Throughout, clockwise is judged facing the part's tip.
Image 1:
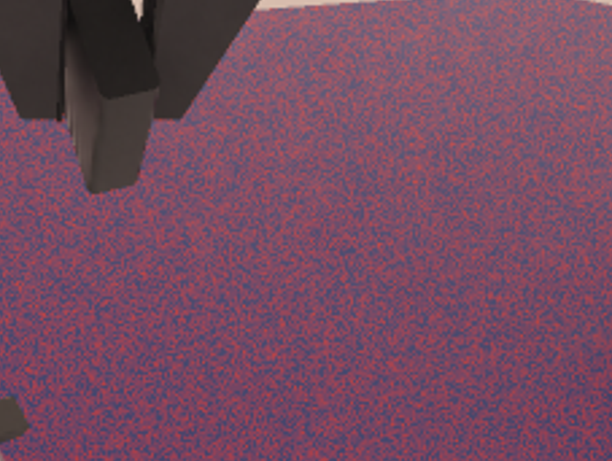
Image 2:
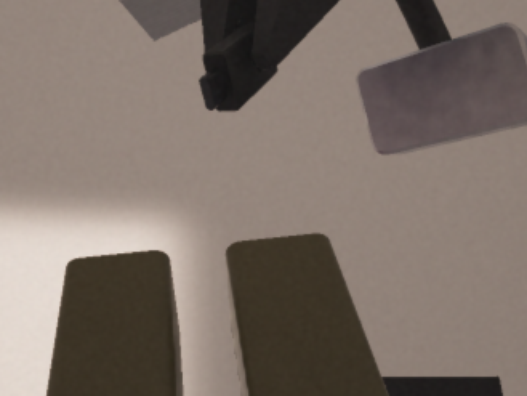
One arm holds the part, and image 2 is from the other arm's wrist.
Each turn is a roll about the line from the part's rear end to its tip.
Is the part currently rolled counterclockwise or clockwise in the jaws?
Clockwise
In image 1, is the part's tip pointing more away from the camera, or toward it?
Away
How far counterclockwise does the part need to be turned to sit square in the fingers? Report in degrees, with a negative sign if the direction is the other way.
14.5
